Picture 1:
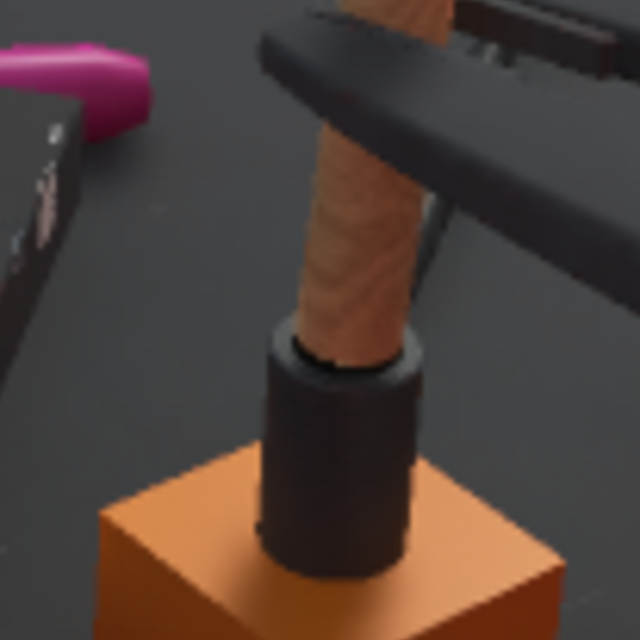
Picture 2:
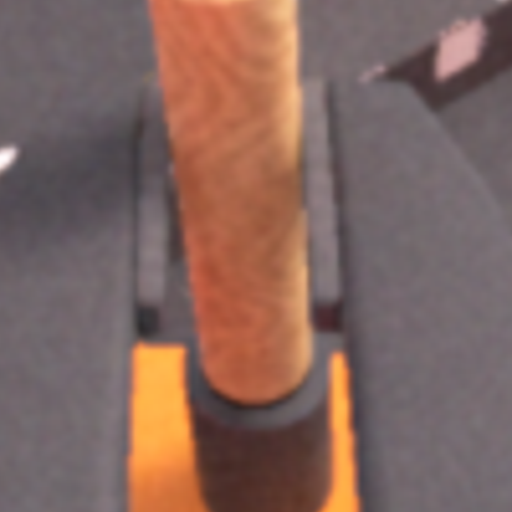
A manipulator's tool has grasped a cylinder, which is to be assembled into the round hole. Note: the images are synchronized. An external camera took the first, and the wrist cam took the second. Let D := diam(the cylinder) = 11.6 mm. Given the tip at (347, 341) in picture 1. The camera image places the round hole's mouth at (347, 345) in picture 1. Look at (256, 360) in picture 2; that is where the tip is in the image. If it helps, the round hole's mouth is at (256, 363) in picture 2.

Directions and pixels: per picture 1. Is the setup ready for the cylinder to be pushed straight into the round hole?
No. Swing the cylinder's top 3° left and 2° farther from the camera, pivoting on its tip. Then slide it straight in.
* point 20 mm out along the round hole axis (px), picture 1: (360, 184)
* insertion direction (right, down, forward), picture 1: [-0.04, 0.91, 0.41]
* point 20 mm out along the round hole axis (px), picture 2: (246, 251)
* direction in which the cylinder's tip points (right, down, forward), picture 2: [0.07, 0.60, 0.79]
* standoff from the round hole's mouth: 0.4 mm
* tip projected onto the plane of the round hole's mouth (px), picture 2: (256, 362)
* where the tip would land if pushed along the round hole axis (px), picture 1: (347, 345)
